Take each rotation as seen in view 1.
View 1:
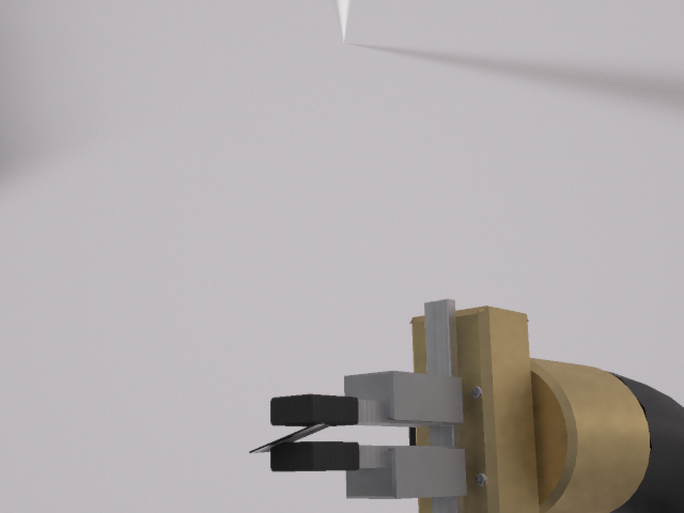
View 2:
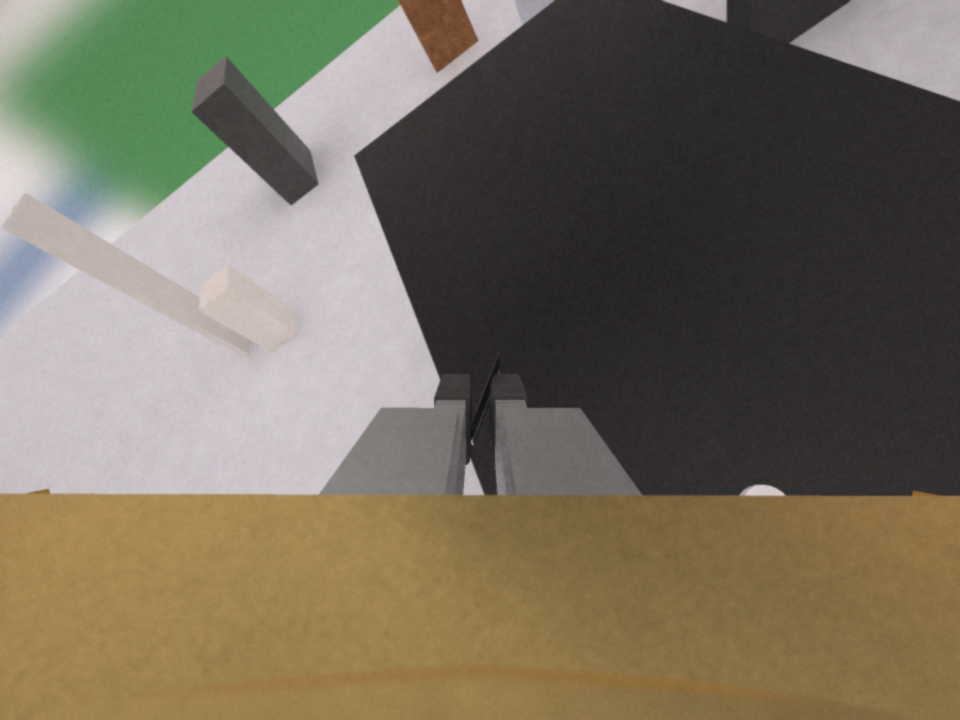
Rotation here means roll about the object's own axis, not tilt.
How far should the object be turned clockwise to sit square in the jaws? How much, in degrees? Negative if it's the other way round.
20.8
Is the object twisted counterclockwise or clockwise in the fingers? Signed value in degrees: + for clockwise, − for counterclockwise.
-20.8
